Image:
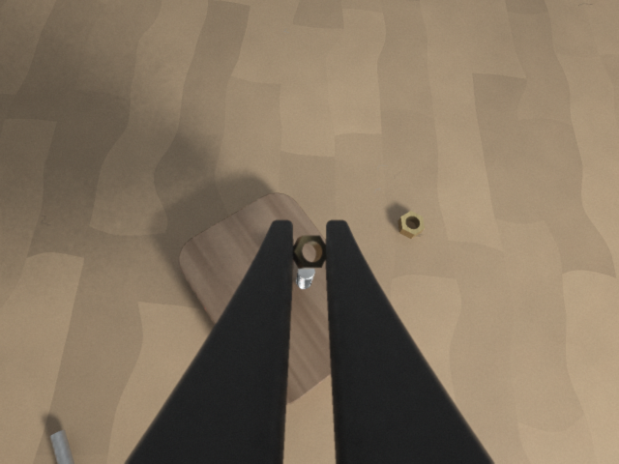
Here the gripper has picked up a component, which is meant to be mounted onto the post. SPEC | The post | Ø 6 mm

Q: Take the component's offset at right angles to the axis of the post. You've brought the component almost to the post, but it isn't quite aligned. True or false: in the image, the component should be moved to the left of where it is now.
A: False

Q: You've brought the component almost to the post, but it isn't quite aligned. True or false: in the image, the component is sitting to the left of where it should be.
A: True

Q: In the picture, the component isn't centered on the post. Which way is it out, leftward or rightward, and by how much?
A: Leftward, 1.3 mm

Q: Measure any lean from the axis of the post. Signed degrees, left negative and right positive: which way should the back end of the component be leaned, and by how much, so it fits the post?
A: -18°

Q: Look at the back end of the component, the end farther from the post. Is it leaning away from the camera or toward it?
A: Toward it
